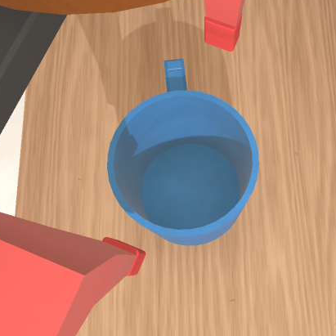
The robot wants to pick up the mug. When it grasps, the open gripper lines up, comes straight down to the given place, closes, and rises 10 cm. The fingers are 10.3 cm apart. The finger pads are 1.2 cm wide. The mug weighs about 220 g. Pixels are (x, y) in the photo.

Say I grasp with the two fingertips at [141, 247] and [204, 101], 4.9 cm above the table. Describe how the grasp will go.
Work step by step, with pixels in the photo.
Way in: clear.
The fingers overlap it by 3.9 cm from their tips.
Width at the pads: 7.9 cm
Once gripped, the pads press on it head-on.
Weight: about 220 g
Center of mass: [187, 172], 1.1 cm horizontally from the middle of where it's gripped
The pads can hold that.
Answer: It's held firmly, and lifts cleanly.
